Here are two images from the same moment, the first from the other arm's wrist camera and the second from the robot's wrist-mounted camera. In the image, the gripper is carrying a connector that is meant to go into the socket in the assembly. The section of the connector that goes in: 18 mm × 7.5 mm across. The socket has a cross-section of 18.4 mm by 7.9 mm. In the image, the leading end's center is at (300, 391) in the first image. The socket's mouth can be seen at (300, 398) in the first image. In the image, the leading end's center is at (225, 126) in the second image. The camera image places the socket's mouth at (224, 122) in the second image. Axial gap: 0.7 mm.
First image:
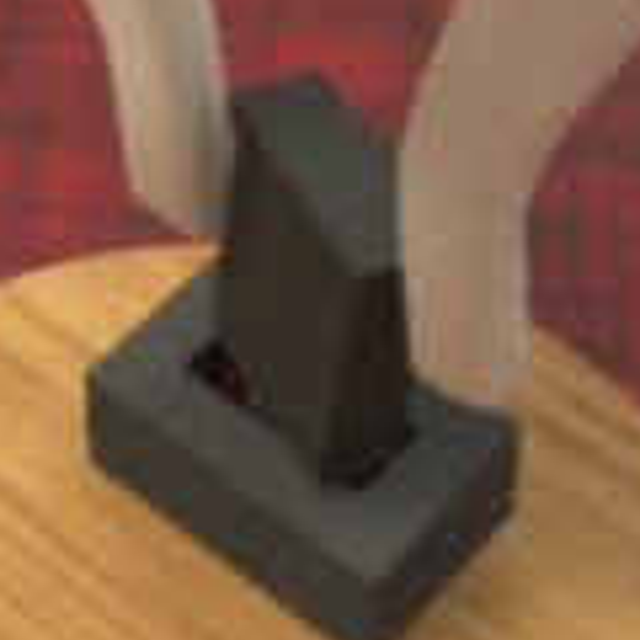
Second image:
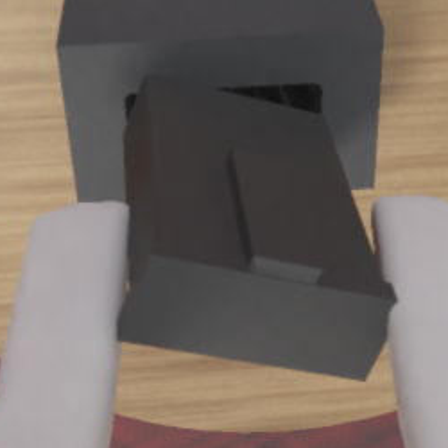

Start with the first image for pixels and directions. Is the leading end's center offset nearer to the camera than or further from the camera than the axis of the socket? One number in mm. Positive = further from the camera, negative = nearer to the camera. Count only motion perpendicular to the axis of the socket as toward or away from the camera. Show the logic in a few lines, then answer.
The first image: leading end at (300, 391), socket at (300, 398)
The second image: leading end at (225, 126), socket at (224, 122)
Let g be the gap along the axis, d the offset away from the first image's camera, and s the offset to the right in the first image
s ≈ 0.1 mm
In the first image it looks 0.5 mm out along the axis: 0.62 g + 0.79 d = 0.5
In the second image it looks 0.4 mm out along the axis: 0.61 g - 0.64 d - 0.47 s = 0.4
Solving: g = 0.8 mm, d = 0.0 mm
=> 0.0
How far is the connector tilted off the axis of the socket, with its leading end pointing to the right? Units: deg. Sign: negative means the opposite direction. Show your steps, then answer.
Leading end at (300, 391)
20 mm back along its center line: (330, 217)
If it were straight, that would be at (304, 219)
The difference has a component of 26.1 px to the right
At about 13.31 px/mm, that's 26.1 / 13.31 = 2.0 mm
Its rear end leans asin(2.0 / 20) = 6° that way, so its leading end points to the left
=> -6
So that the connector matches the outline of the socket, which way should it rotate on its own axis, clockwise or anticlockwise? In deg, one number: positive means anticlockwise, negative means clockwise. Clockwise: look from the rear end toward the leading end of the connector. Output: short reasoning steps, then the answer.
Across its leading end, its midline runs from (259, 406) to (341, 376)
Matched to the socket, that would run from (271, 418) to (330, 365)
So it's rolled about 22° clockwise
=> +22
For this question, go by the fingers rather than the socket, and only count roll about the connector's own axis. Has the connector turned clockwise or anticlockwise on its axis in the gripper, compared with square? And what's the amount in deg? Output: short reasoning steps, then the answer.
Across its leading end, its midline runs from (259, 406) to (341, 376)
Square in the fingers, that would run from (270, 418) to (330, 365)
So it's rolled about 21° clockwise
=> 21° clockwise
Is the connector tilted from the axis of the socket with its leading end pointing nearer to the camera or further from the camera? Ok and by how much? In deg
1° nearer
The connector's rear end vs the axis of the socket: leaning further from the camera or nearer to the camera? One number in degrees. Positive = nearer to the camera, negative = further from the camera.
-1
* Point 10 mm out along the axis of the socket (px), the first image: (301, 315)
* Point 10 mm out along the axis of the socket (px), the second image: (230, 193)
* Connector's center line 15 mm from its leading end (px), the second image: (245, 228)
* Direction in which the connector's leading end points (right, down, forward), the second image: [-0.15, -0.45, 0.88]
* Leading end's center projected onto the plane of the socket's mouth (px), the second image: (224, 121)
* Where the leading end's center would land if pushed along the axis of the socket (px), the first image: (300, 397)
